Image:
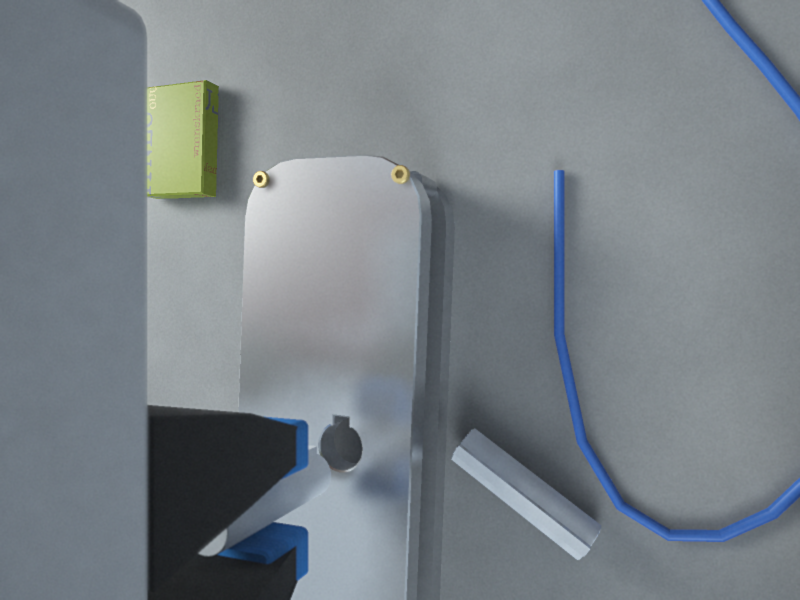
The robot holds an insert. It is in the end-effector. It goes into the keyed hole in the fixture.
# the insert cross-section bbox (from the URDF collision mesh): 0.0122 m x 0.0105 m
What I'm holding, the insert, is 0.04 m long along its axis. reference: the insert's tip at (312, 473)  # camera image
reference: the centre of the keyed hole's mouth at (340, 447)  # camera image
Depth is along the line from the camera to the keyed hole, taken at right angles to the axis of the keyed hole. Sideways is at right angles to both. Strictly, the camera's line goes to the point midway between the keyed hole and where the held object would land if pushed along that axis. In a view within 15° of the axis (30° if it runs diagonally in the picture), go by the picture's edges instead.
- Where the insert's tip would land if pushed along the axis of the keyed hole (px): (326, 466)
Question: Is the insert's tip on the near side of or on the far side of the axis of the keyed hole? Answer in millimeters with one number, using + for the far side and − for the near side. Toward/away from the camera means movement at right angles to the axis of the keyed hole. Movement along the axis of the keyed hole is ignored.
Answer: 6.0
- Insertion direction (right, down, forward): [0.37, 0.00, 0.93]
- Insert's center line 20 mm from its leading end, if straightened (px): (266, 497)
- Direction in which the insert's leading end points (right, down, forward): [0.37, 0.00, 0.93]
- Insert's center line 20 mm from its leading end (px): (266, 497)
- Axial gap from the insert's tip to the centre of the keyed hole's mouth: 7.0 mm
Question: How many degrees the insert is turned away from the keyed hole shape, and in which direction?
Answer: 2.4° counterclockwise
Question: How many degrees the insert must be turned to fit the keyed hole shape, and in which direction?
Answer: 2.4° clockwise
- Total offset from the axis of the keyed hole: 6.7 mm
